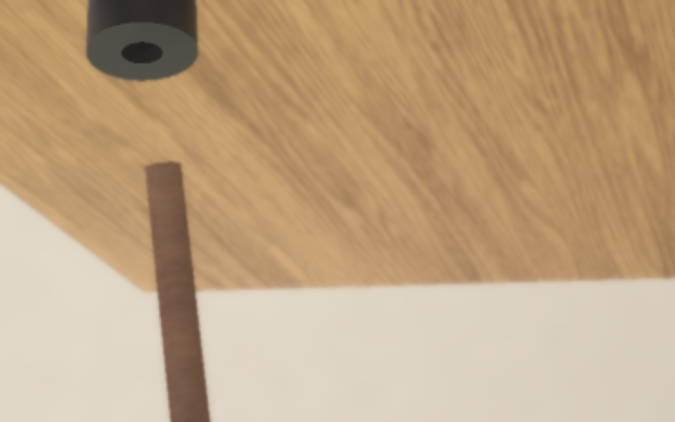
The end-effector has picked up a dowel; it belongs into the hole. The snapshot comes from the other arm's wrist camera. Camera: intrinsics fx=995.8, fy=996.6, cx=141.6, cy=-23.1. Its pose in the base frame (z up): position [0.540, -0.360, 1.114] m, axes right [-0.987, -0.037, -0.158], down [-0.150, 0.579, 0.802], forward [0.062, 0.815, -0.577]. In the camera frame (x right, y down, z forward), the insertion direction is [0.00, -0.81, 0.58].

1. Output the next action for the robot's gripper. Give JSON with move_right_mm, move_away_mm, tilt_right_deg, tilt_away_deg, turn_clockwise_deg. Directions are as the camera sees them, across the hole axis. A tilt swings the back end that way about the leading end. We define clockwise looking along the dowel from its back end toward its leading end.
{"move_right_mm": -2.3, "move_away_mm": -6.3, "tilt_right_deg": -6, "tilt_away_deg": -14, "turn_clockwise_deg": 0}
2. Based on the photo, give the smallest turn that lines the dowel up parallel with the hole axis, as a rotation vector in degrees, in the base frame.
[13, 6, 2]
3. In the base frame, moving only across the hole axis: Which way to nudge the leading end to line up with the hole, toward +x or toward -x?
+x
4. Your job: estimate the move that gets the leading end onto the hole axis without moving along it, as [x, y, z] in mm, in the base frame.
[2.6, -6.2, 0.4]
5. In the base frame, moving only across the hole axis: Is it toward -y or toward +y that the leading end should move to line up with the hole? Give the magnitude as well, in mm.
-y, 6 mm
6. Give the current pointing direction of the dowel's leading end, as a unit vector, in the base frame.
[0.26, -0.23, -0.94]
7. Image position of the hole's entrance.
(142, 53)
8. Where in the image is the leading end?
(162, 165)
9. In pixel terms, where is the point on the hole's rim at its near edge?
(141, 42)
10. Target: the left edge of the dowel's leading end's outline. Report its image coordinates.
(144, 167)
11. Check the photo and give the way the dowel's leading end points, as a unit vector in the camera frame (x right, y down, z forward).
[-0.10, -0.92, 0.37]
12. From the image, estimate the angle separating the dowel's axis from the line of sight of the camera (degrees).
79°
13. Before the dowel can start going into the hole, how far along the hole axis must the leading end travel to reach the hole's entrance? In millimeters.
11 mm
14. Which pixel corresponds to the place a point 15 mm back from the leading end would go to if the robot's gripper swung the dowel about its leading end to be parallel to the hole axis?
(164, 298)
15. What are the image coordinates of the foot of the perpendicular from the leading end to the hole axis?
(142, 140)
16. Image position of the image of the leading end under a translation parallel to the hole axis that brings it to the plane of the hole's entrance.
(161, 80)
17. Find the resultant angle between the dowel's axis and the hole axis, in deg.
15°
